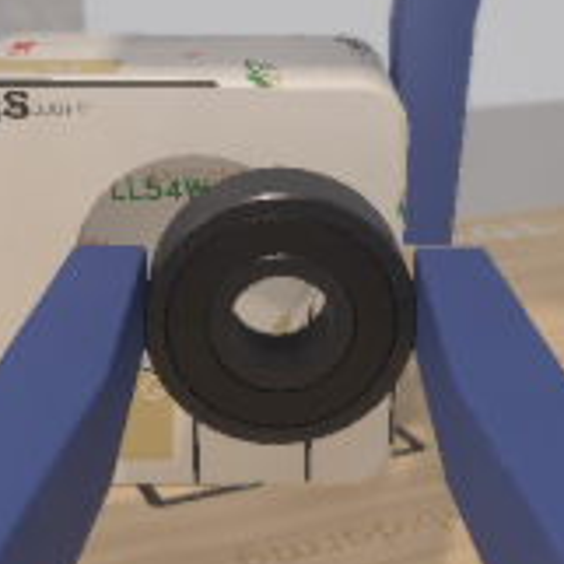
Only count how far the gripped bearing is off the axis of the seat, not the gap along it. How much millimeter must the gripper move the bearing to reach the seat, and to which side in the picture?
8.5 mm to the left
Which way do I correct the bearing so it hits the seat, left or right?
left
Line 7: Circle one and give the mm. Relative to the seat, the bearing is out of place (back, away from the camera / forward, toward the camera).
Forward, toward the camera, 2.9 mm
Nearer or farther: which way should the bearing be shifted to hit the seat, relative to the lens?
Farther
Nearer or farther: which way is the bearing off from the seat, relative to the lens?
Nearer
